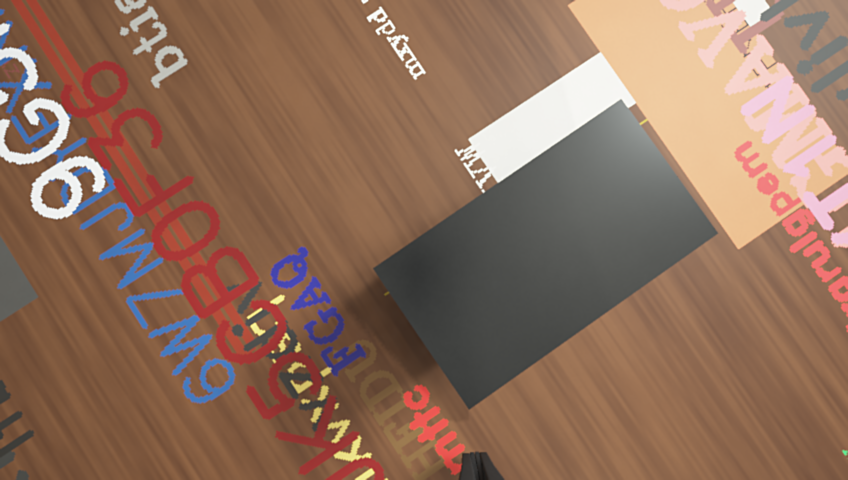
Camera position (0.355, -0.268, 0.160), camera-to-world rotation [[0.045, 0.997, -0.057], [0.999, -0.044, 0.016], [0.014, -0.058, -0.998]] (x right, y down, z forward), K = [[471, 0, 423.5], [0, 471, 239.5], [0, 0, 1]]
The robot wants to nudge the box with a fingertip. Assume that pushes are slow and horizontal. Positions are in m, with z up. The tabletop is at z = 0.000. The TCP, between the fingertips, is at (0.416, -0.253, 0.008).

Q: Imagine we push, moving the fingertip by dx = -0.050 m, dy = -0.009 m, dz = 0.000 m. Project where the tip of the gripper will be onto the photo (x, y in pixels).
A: (437, 300)

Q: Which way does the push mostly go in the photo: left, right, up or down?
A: up

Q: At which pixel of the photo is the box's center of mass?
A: (518, 254)

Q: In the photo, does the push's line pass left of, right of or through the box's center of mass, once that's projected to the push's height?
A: Left of it

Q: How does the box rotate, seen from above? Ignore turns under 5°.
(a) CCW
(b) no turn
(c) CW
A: c
